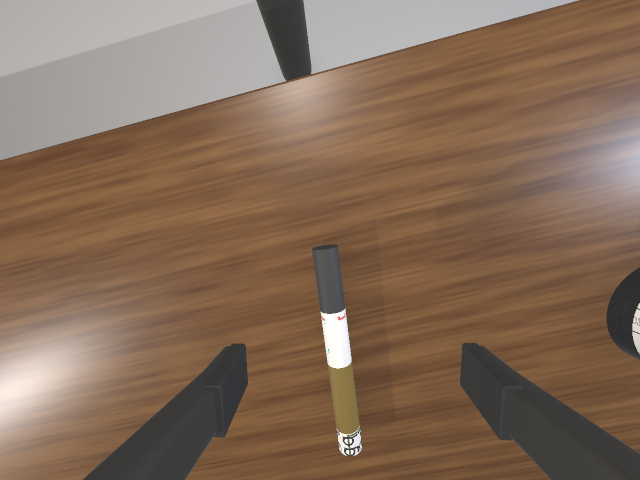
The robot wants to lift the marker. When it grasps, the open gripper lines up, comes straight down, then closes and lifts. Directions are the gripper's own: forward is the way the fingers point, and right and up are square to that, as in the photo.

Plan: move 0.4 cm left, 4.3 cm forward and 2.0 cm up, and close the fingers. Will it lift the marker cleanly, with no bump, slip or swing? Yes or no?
No
